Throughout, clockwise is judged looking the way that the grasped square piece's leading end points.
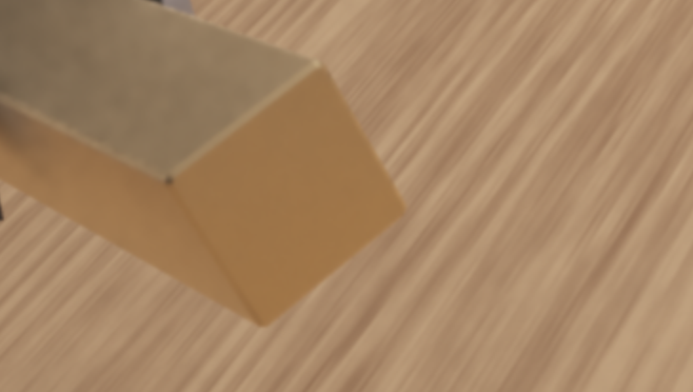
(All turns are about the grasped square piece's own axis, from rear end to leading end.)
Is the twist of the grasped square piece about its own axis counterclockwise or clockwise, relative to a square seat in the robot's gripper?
clockwise
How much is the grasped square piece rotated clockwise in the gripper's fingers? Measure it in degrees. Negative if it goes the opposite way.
+14
